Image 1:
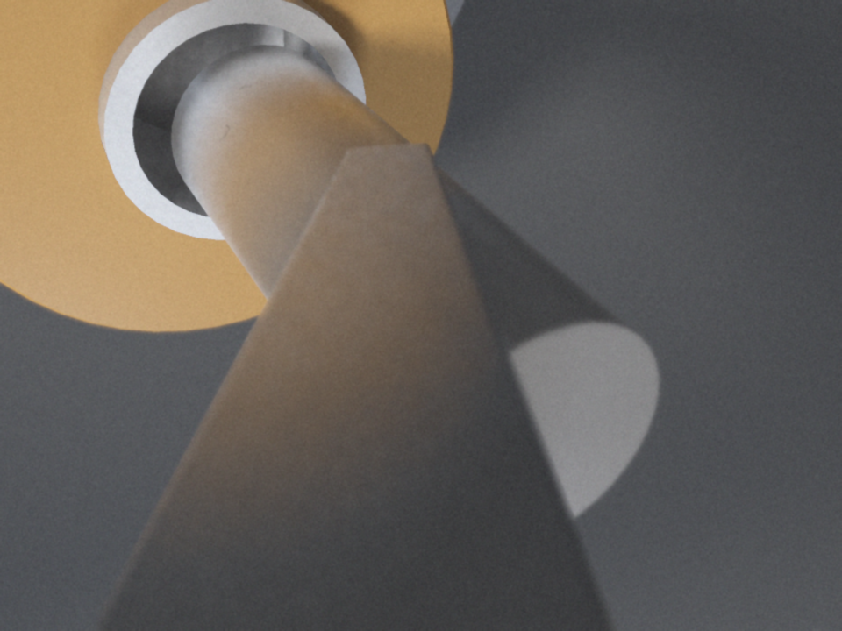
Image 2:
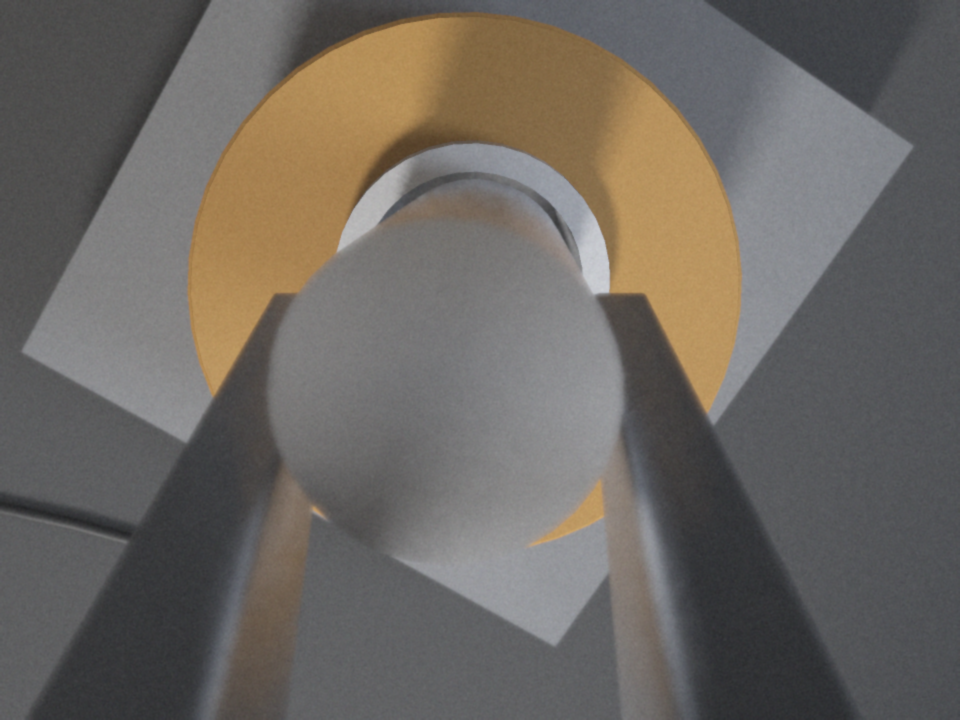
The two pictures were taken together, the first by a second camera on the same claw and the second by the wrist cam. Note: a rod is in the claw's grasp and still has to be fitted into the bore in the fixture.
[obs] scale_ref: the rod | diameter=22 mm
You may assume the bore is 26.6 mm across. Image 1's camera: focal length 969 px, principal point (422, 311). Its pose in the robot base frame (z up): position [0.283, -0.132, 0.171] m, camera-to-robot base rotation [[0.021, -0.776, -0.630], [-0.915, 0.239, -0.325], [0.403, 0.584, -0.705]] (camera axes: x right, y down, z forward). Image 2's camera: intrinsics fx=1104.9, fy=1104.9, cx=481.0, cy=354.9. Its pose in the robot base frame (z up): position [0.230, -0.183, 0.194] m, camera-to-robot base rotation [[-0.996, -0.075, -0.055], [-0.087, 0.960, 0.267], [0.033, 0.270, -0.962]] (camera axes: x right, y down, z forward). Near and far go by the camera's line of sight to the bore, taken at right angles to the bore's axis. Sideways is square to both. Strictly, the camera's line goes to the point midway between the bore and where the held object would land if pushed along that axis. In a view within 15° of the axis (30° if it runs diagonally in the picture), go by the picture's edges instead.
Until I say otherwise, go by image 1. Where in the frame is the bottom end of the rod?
(259, 132)
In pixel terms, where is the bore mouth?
(241, 126)
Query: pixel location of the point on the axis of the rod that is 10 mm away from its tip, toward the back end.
(289, 165)
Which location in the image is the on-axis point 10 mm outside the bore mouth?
(265, 165)
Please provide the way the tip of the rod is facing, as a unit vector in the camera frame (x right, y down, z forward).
[-0.47, -0.52, 0.72]
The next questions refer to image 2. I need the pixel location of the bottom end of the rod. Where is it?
(474, 273)
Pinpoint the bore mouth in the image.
(472, 283)
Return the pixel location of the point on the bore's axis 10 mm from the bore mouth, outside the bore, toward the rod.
(474, 302)
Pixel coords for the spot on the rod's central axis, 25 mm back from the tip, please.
(466, 305)
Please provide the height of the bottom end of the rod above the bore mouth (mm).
2
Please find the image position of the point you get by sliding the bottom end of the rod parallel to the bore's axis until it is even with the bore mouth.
(473, 270)
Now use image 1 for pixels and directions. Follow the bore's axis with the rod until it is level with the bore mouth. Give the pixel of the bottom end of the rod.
(254, 124)
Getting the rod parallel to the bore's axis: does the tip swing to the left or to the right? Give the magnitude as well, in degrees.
5 degrees right
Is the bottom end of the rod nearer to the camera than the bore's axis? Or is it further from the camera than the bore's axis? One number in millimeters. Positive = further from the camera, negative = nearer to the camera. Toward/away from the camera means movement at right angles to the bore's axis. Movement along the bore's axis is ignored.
1
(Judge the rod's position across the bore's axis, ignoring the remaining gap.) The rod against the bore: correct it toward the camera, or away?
toward the camera
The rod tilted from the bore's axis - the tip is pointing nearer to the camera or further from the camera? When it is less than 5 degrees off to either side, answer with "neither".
neither
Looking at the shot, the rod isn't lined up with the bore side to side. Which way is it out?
Right
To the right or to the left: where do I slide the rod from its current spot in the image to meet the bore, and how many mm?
To the left, 2 mm
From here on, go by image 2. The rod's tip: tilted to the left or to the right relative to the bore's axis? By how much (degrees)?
3 degrees right
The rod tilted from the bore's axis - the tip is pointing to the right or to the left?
Right
